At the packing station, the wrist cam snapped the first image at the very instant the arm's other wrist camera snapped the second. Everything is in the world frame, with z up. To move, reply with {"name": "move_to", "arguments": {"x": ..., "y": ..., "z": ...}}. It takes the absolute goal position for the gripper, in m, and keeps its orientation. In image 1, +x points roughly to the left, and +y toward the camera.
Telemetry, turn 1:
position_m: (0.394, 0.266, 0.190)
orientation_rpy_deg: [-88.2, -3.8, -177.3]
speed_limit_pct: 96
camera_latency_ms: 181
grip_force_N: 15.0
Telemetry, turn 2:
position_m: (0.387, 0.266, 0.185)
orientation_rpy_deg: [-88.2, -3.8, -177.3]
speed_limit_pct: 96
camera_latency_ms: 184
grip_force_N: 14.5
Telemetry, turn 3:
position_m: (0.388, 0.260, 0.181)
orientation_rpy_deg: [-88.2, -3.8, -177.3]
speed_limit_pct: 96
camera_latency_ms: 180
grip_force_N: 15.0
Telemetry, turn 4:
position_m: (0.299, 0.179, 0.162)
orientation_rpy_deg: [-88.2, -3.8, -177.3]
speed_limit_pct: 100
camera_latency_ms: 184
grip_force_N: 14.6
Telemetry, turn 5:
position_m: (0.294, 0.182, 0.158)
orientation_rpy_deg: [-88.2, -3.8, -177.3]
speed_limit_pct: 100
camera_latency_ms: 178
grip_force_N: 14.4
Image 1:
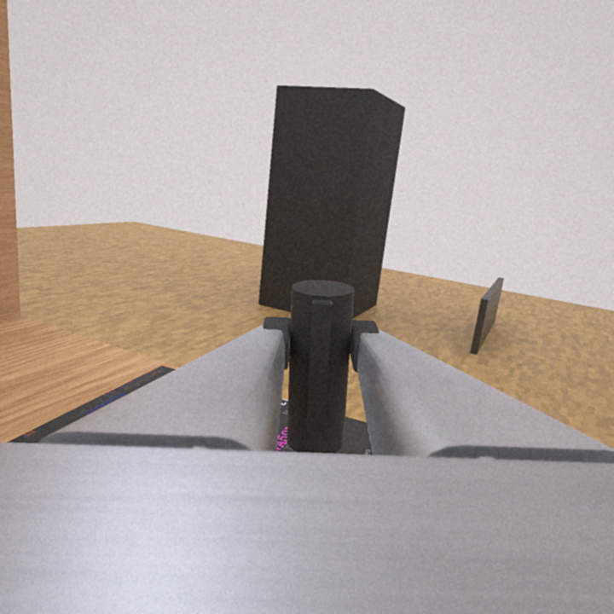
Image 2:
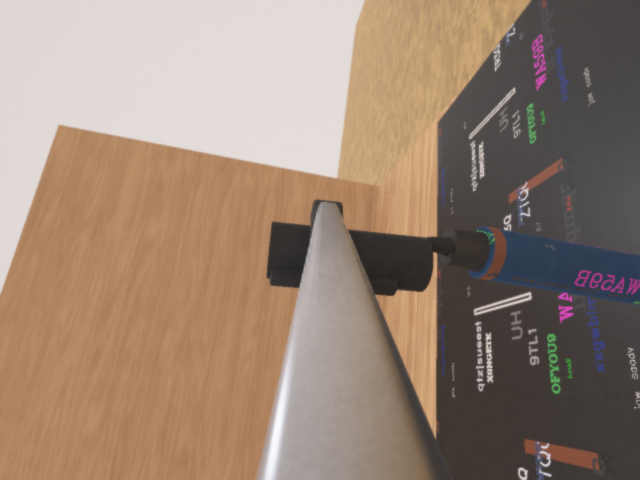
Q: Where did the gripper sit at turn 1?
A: (0.394, 0.266, 0.190)
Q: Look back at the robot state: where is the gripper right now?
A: (0.294, 0.182, 0.158)
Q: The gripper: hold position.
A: {"name": "move_to", "arguments": {"x": 0.294, "y": 0.182, "z": 0.158}}
